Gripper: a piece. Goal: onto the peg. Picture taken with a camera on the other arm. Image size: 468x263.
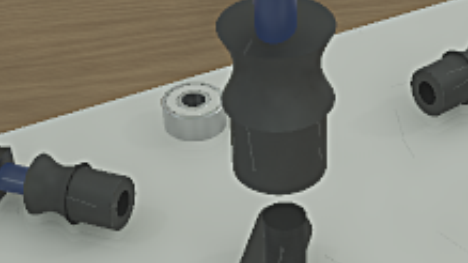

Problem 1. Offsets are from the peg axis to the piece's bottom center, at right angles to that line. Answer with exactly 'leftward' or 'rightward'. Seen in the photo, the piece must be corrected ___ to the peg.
rightward
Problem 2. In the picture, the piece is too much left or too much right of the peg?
Too much left
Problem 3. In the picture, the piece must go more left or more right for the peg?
More right
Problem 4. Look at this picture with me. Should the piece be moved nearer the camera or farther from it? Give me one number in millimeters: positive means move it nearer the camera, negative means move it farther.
+2 mm
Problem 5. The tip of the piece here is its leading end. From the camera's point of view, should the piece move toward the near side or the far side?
Toward the near side.
